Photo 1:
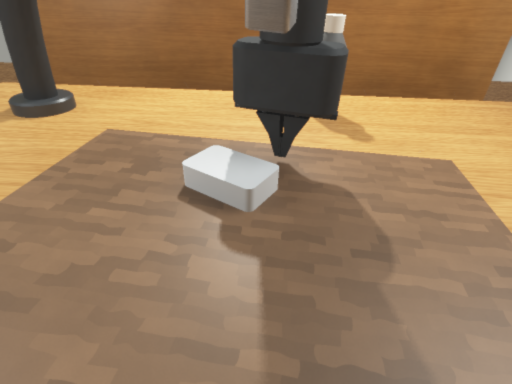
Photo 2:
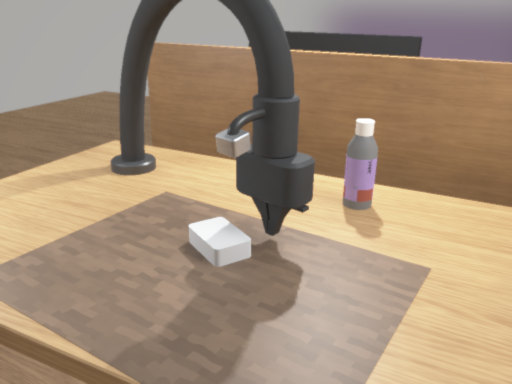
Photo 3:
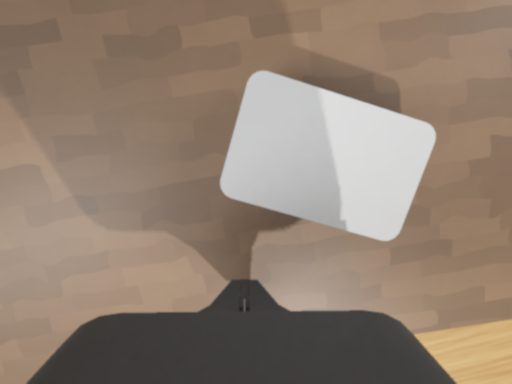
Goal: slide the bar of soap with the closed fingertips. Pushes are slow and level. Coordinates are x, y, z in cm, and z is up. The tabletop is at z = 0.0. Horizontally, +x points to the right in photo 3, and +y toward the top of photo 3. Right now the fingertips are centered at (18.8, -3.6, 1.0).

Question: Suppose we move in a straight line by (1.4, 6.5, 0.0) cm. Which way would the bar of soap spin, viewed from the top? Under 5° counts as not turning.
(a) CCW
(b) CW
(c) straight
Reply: b

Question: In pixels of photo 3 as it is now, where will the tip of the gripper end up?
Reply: (271, 168)

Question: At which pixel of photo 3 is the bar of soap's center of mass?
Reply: (320, 159)
